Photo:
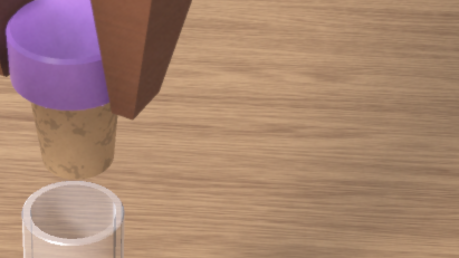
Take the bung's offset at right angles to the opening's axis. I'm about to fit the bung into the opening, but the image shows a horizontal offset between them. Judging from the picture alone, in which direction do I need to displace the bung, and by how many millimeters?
Left, 2 mm.
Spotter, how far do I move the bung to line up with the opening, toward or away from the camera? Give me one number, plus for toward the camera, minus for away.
+1 mm
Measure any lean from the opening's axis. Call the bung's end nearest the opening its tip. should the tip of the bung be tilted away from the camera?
no
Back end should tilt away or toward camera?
away
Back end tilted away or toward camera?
toward
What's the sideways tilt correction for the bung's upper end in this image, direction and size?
Right, 2°
